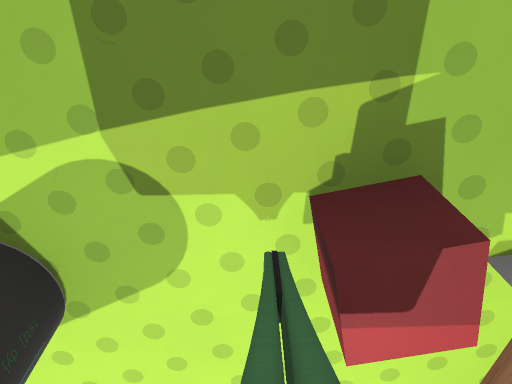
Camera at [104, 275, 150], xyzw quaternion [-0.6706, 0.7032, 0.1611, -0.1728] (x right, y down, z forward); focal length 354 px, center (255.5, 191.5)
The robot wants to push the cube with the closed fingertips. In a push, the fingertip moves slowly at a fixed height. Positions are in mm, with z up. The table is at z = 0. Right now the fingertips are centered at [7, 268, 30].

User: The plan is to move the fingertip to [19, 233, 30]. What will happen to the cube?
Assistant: It slides, and turns clockwise by about 20° (seen from above).

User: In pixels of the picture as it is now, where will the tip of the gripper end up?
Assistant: [359, 237]

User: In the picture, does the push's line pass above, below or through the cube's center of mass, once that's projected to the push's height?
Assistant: Above it

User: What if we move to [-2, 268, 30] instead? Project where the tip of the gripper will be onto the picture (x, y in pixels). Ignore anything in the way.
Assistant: [274, 281]

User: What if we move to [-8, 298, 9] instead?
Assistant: [212, 263]
